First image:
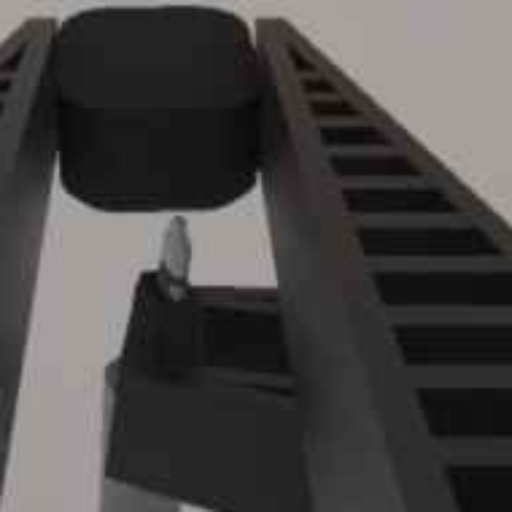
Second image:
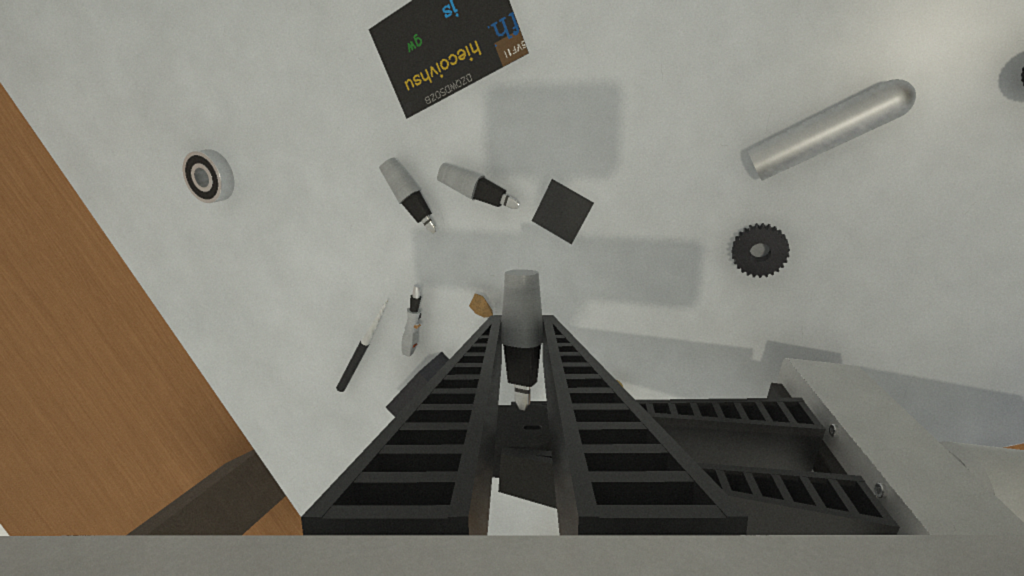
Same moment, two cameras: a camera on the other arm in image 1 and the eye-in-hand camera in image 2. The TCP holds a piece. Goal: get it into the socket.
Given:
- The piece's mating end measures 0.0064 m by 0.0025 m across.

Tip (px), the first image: (180, 220)
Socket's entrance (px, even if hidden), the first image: (190, 188)
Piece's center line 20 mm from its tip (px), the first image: (162, 344)
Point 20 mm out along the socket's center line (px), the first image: (187, 312)
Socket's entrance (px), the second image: (532, 426)
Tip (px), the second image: (522, 409)
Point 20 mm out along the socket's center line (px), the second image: (527, 379)
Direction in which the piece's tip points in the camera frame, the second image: [0.01, 0.97, 0.23]
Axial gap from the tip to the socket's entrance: 7.0 mm
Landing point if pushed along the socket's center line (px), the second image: (524, 425)
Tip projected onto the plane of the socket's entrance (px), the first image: (181, 176)

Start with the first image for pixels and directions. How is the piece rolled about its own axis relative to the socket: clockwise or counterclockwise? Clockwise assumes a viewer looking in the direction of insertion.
Clockwise

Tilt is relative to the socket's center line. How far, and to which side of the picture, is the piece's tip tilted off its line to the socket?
6.5° to the right

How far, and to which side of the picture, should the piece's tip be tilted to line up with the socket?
6.5° to the left

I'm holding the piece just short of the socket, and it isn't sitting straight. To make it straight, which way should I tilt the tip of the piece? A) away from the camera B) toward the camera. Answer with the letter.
B

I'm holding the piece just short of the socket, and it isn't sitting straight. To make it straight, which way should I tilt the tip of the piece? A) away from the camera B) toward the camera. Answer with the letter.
B

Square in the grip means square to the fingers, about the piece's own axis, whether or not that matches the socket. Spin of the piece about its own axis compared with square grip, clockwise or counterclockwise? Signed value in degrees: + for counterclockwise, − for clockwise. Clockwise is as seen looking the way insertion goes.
-26.8

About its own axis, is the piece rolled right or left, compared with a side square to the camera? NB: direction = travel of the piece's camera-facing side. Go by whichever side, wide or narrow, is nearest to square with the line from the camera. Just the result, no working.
Right

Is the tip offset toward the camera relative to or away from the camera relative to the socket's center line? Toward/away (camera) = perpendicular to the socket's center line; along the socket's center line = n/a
Away

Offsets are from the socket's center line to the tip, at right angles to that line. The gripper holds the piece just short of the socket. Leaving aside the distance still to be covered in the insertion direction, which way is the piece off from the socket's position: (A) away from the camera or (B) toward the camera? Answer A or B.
A

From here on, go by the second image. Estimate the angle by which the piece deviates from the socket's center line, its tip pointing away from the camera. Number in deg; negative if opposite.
-6.1

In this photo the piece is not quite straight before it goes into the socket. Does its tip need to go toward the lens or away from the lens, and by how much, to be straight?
Away from the lens, 6.1°
